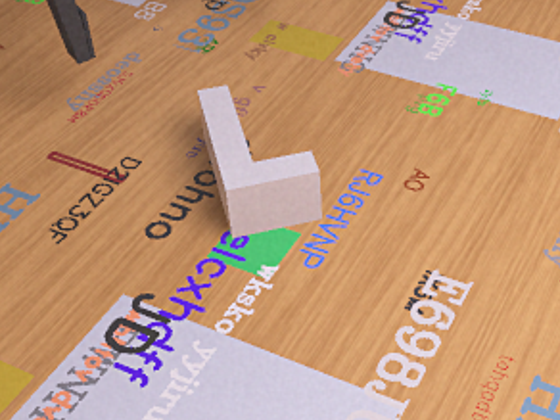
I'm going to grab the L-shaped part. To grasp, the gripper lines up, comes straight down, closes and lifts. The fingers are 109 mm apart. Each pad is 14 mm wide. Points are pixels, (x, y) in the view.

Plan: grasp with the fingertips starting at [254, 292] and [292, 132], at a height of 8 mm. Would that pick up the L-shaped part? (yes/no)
yes
